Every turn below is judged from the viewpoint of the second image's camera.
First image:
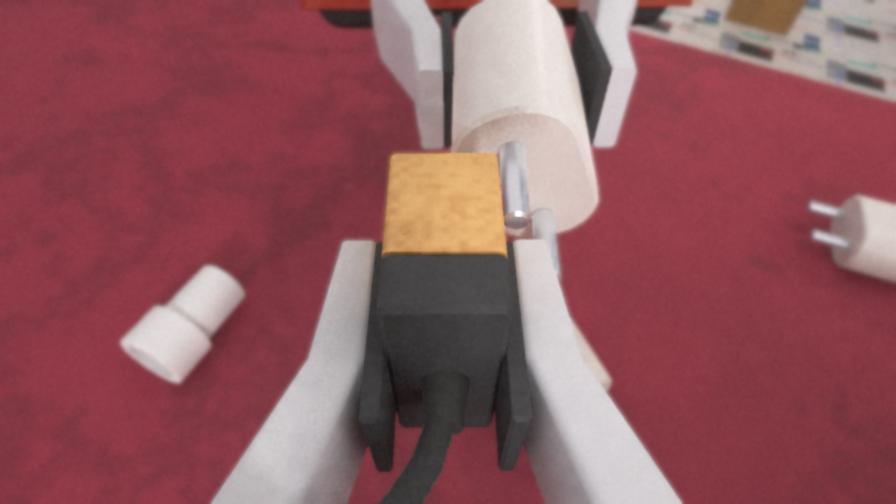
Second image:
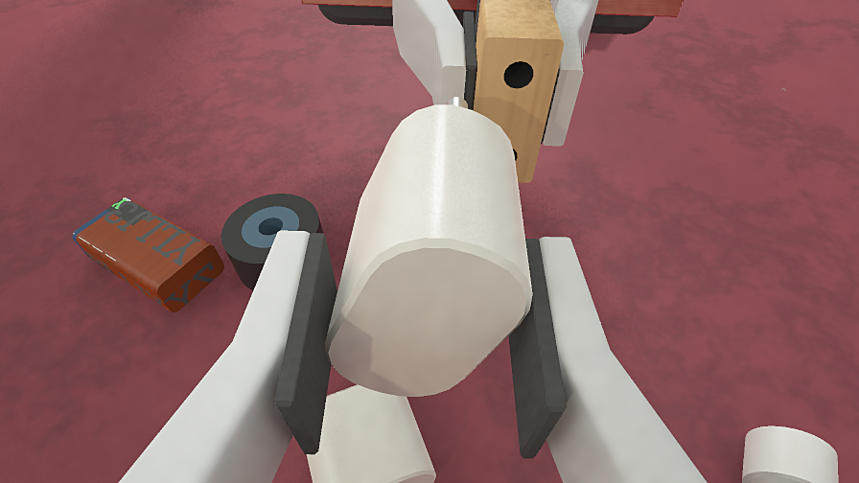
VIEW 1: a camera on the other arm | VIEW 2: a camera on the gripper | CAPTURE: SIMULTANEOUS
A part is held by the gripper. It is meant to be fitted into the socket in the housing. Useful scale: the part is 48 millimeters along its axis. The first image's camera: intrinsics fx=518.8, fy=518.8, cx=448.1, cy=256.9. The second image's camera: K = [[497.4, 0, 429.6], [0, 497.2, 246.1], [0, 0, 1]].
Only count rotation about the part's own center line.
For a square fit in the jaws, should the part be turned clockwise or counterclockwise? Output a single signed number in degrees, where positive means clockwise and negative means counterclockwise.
-24
